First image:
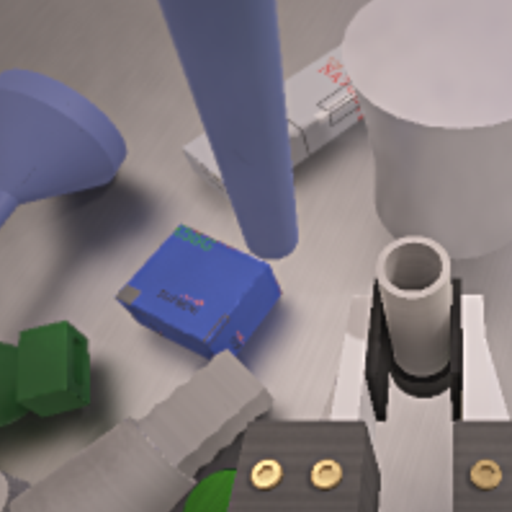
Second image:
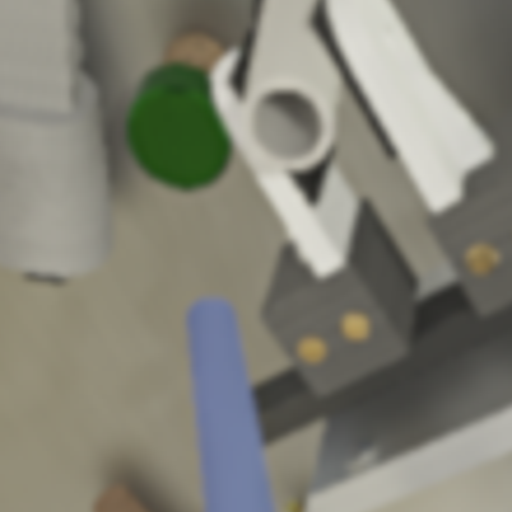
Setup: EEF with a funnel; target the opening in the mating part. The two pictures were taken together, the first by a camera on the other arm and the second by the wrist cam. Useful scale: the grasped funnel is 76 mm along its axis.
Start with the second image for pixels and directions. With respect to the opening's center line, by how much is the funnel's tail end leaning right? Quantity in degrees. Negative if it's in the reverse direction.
12.6
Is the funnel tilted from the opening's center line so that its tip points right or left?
Left
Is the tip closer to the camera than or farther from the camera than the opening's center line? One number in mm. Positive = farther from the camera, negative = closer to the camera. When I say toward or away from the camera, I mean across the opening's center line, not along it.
17
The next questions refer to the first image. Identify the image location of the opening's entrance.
(413, 266)
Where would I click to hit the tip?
(271, 236)
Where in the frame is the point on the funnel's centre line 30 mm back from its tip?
(228, 44)
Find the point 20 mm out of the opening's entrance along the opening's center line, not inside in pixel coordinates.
(402, 175)
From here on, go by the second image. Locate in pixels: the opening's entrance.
(286, 125)
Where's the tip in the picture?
(211, 318)
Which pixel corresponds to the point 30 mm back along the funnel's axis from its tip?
(236, 491)
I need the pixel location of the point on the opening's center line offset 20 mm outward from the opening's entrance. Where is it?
(271, 221)
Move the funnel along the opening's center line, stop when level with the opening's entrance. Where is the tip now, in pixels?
(227, 235)
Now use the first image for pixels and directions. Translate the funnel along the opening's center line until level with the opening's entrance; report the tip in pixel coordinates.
(304, 309)
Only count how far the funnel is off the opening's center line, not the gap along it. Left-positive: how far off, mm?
17 mm
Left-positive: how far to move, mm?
-17 mm
